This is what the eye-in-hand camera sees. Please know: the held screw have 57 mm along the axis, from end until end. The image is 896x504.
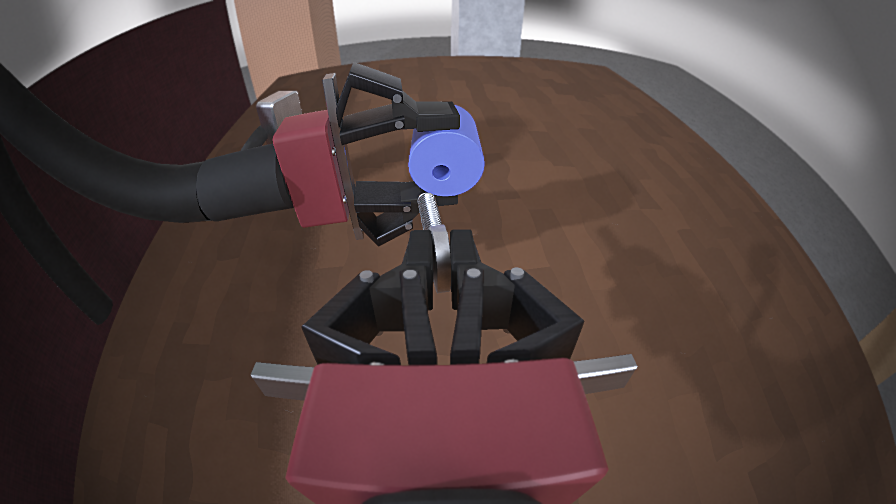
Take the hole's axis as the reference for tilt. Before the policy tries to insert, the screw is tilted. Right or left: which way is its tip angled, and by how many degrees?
Left, 9 degrees
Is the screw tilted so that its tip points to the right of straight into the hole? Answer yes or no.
no
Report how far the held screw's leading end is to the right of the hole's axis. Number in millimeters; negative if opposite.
-8.4
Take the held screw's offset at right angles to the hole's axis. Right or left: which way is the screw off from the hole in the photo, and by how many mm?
Left, 8.4 mm
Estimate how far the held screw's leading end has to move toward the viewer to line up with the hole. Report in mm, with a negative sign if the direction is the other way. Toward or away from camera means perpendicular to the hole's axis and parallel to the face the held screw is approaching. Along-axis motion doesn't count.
1.9
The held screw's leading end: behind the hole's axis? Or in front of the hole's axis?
Behind
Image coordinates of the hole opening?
(441, 173)
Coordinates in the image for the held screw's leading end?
(426, 199)
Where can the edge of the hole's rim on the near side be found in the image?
(441, 165)
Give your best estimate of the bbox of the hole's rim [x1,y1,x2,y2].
[432, 165, 450, 180]
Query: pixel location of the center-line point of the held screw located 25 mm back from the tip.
(433, 229)
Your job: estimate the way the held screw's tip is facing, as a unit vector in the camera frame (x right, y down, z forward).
[-0.19, -0.71, 0.68]
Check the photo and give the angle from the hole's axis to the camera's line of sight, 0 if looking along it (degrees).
32
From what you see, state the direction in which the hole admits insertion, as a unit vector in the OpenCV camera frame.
[-0.04, -0.72, 0.69]
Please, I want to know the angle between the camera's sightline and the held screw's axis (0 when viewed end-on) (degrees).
37
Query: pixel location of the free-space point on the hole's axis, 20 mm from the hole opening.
(441, 192)
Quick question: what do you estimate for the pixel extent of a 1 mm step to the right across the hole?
1.7
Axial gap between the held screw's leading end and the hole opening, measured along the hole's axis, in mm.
24.1 mm
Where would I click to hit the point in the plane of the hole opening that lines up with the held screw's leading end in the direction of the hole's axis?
(427, 175)
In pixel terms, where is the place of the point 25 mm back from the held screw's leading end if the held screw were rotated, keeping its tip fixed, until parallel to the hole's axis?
(425, 230)
